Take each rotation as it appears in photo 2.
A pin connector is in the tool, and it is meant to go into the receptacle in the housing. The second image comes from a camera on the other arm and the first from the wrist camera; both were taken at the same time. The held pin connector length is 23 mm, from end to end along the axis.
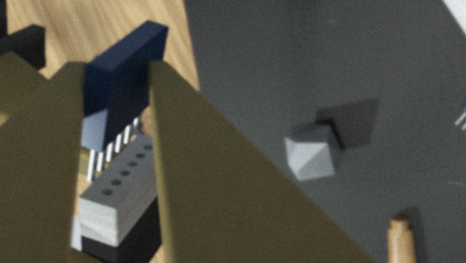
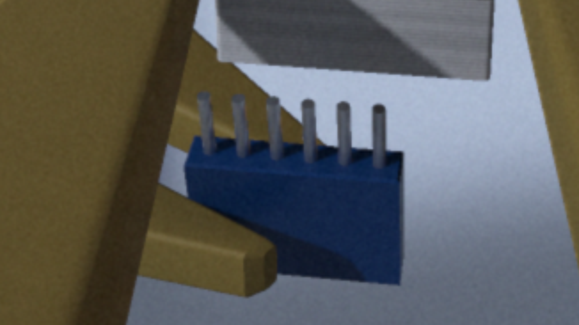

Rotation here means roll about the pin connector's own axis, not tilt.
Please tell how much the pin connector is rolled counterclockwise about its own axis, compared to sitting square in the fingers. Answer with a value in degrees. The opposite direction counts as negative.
+27
